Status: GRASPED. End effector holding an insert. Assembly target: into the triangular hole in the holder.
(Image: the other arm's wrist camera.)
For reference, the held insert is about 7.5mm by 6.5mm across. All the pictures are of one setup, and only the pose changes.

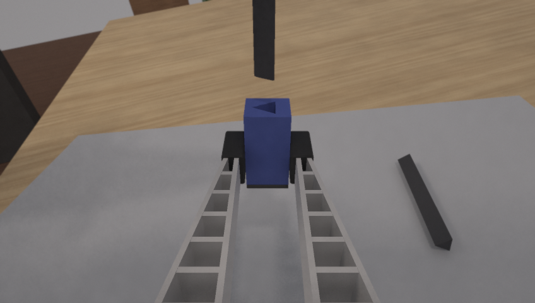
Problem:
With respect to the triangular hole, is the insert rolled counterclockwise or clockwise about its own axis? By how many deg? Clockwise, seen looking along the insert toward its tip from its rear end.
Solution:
0.0°
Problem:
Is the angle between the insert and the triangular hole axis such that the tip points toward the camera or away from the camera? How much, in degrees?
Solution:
0.0°

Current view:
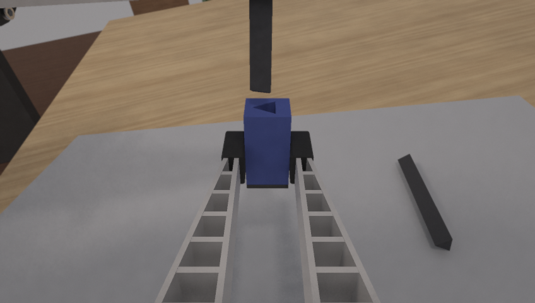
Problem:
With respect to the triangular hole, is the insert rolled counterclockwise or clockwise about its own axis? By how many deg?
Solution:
Counterclockwise, 6.7°
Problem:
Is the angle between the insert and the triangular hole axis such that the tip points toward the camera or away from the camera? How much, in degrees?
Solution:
Toward, 10.9°

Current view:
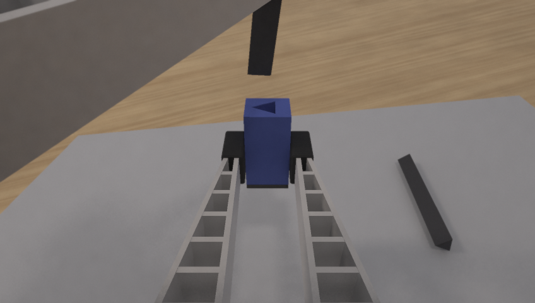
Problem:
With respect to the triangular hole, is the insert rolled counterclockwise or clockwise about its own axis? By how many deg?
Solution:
Counterclockwise, 36.1°
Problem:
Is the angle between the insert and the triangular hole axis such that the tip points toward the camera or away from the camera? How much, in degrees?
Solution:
Away, 11.9°

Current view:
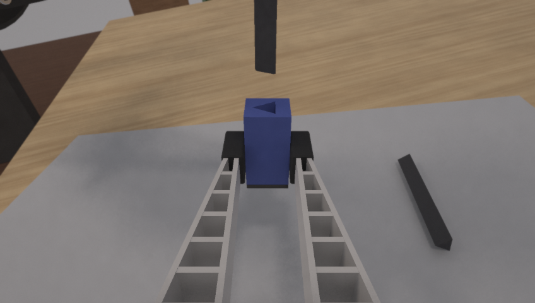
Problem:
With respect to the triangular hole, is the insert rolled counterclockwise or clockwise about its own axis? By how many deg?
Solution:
Counterclockwise, 4.4°
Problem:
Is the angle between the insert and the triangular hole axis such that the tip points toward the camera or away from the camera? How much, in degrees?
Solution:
Toward, 0.1°

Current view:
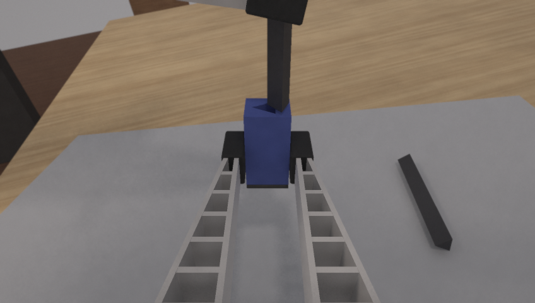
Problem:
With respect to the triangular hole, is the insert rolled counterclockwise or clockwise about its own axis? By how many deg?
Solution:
Clockwise, 21.1°
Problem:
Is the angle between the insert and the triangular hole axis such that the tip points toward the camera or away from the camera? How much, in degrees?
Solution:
Away, 0.3°

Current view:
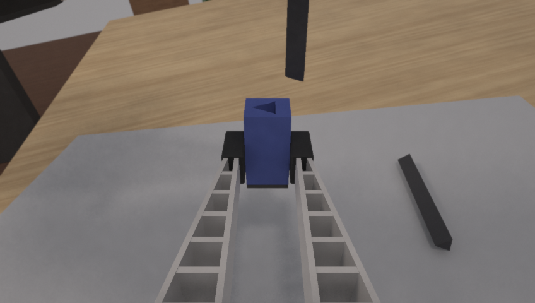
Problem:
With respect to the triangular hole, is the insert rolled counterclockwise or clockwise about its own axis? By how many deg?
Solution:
Clockwise, 7.2°
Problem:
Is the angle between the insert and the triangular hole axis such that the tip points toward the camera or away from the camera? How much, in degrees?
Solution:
0.0°
